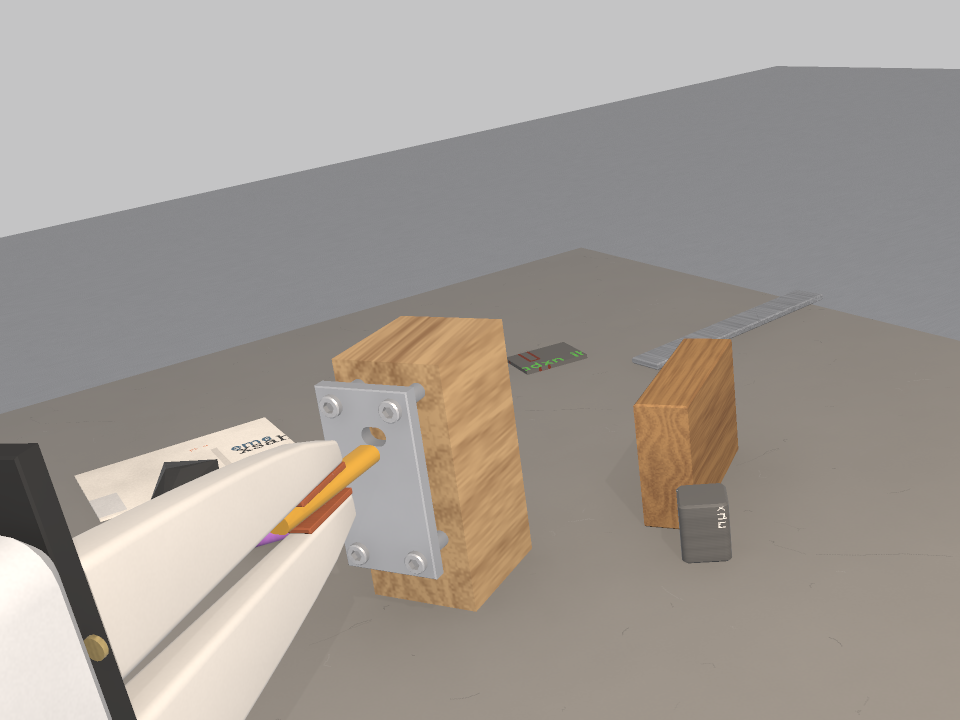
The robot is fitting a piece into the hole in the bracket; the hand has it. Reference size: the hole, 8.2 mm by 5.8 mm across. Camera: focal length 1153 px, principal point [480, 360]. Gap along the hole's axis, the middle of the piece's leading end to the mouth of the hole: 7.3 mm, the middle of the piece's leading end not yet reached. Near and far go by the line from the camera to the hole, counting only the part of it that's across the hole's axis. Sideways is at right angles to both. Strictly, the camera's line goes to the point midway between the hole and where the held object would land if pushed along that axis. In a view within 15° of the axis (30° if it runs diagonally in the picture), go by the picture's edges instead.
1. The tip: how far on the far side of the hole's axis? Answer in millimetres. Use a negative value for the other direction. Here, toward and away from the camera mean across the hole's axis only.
-1.2
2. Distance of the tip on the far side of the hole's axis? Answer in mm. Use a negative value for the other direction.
-1.2
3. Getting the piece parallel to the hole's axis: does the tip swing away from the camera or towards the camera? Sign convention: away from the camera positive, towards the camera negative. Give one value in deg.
0
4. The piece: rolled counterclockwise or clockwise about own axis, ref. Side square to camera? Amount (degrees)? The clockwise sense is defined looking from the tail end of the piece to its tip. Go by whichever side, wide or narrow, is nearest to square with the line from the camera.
clockwise, 31°
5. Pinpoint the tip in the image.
[368, 453]
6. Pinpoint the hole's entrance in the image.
[373, 436]
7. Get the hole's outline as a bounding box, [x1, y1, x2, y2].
[361, 426, 385, 446]
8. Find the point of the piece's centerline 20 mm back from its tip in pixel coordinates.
[326, 485]
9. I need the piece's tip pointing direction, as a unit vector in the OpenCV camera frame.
[0.46, -0.35, 0.81]
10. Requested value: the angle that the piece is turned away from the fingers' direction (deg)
5°
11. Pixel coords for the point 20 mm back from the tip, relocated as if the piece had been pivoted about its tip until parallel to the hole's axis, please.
[326, 485]
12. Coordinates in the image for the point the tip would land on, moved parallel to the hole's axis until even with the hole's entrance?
[382, 443]
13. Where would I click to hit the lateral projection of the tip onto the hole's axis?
[359, 447]
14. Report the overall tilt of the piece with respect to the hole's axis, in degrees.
0°
